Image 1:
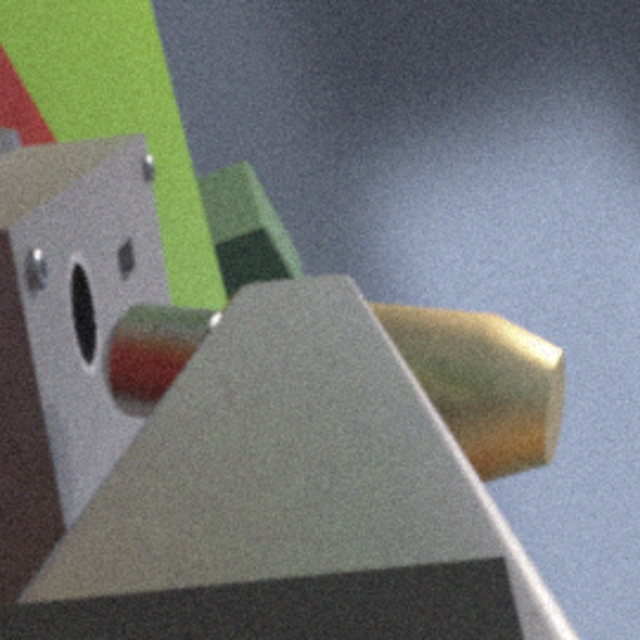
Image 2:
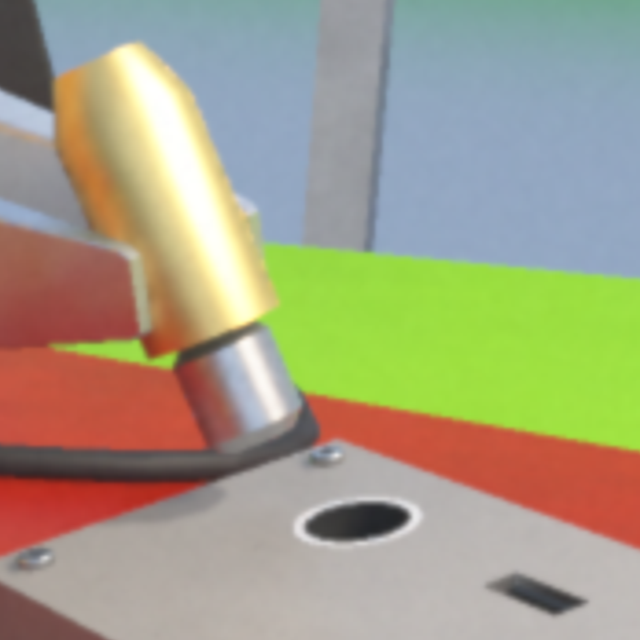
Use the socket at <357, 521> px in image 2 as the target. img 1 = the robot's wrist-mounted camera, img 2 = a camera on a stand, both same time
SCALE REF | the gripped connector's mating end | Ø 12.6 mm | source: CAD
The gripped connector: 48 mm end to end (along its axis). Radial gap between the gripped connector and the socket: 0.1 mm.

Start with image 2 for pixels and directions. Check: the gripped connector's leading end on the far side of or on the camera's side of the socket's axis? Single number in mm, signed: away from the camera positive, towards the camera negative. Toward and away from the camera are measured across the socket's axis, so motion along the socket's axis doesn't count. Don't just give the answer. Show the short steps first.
Image 2: tip at (260, 439), socket at (357, 521)
Image 1: tip at (121, 358), socket at (83, 313)
Let g be the gap along the axis, d the offset away from image 2's camera, and s the offset to the right in image 2
s ≈ -10.2 mm
In image 2 it looks 11.2 mm out along the axis: 0.93 g + 0.37 d + 0.01 s = 11.2
In image 1 it looks 3.5 mm out along the axis: 0.97 g - 0.21 d + 0.08 s = 3.5
Solving: g = 7.2 mm, d = 12.5 mm
Answer: +12.5
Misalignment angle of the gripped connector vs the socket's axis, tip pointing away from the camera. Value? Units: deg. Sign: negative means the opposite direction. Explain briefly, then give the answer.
If it were straight, the gripped connector would be seen about 71° from end-on
It's seen about 84° from end-on
Its rear end leans 84 - 71 = 13° away from the camera, so its tip points towards the camera
Answer: -13
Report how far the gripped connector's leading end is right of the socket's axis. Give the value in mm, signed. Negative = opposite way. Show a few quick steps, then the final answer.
Tip at (260, 439), socket at (357, 521)
Gap along the axis ≈ 7.2 mm
Pushed straight in, it lands at (267, 494)
Its miss has a component of 85.6 px left
Scale that way ≈ 8.38 px/mm
Offset = 85.6 / 8.38 = 10.2 mm
Answer: -10.2
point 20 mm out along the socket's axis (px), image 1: (244, 295)
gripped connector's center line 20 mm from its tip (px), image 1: (290, 377)
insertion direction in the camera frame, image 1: [-0.99, 0.11, 0.06]
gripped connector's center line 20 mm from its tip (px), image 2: (193, 284)
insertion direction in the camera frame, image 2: [0.11, 0.89, 0.45]
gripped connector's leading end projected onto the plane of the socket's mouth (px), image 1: (58, 365)
